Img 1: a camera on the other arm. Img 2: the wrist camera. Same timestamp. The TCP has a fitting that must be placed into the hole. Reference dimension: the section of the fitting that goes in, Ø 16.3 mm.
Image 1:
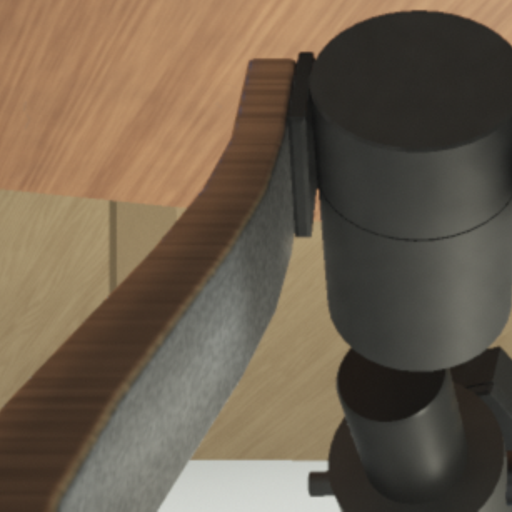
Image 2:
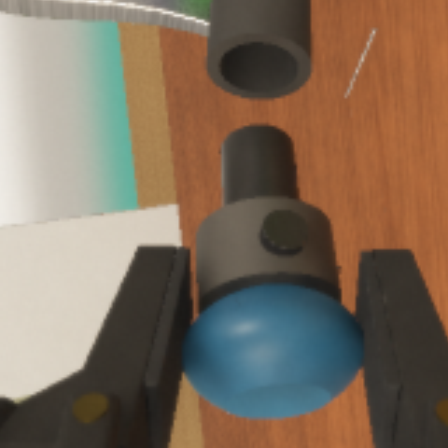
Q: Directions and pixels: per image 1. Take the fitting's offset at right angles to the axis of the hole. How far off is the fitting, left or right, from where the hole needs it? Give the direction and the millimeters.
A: 4 mm left
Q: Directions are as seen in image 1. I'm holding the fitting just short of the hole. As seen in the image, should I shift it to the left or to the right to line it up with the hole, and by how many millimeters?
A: To the right, 4 mm
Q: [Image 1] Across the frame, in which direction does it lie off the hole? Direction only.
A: left
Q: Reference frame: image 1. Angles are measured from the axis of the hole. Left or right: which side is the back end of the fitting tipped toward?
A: Right
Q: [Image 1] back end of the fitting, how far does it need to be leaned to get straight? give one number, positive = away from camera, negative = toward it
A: -3°
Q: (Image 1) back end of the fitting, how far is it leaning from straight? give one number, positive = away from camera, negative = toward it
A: +3°
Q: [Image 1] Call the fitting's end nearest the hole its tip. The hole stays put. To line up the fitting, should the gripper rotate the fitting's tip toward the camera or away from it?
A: Rotate the tip 3° away from the camera.
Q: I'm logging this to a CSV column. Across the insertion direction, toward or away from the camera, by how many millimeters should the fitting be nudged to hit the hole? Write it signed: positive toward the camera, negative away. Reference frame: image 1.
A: 1
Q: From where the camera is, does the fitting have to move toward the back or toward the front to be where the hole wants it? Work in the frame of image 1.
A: front
